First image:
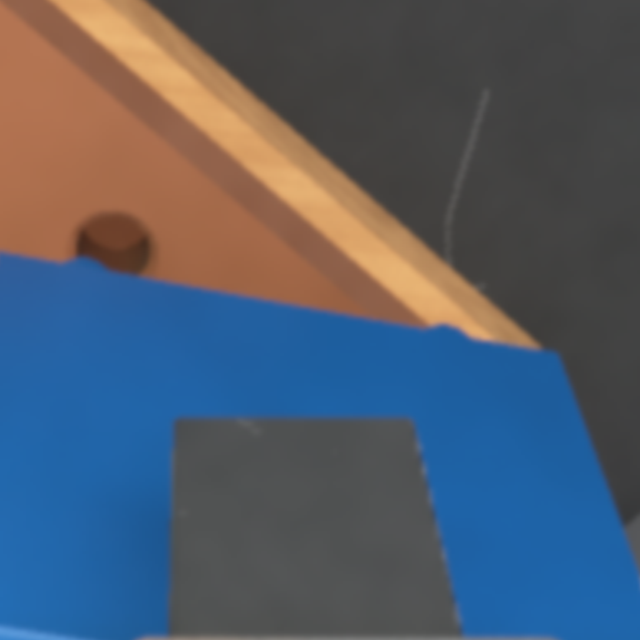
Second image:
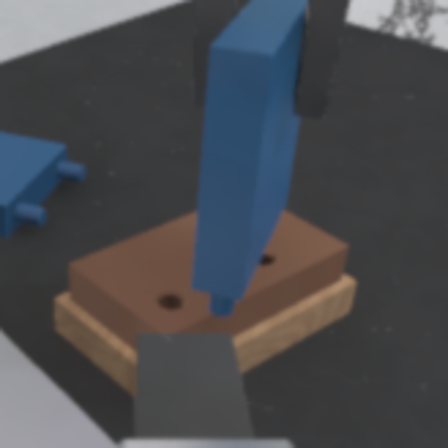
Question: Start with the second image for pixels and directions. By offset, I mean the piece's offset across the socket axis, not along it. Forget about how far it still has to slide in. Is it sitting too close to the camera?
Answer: Yes

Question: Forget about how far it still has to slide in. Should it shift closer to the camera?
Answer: No

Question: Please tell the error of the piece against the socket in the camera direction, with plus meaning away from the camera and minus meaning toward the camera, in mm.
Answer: -1.4 mm

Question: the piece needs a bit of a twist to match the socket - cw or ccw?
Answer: cw

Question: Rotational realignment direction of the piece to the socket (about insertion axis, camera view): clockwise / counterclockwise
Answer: clockwise

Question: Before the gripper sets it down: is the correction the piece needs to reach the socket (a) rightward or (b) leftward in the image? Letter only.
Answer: b

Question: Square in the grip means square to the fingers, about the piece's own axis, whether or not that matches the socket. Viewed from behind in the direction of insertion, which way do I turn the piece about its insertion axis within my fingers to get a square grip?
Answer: Anticlockwise
